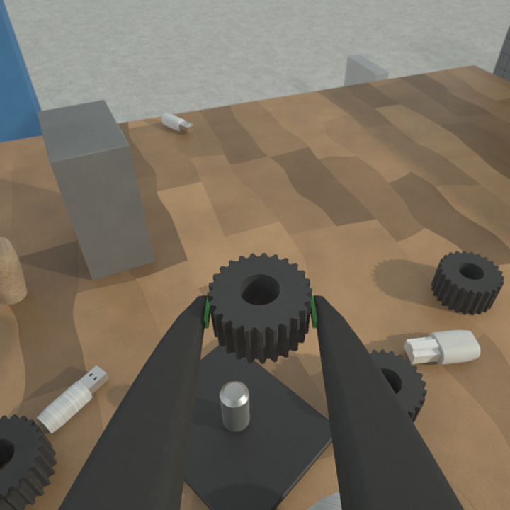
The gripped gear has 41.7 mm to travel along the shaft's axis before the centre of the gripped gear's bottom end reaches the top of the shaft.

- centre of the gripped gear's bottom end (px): [261, 321]
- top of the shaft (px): [234, 391]
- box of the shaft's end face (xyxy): [224, 382, 244, 400]
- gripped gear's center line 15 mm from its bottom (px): [259, 297]
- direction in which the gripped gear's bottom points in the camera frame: [0.03, 0.71, 0.71]
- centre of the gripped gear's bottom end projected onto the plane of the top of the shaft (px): [260, 380]
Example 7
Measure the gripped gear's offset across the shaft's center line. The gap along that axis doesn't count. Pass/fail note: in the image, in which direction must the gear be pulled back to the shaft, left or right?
Left
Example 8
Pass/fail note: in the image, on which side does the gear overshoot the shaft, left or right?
Right
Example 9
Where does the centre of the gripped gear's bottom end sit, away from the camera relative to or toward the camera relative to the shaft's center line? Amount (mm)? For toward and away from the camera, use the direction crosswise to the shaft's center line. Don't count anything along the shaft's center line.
away, 5 mm
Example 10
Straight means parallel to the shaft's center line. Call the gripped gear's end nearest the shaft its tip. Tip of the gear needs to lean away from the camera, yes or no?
No
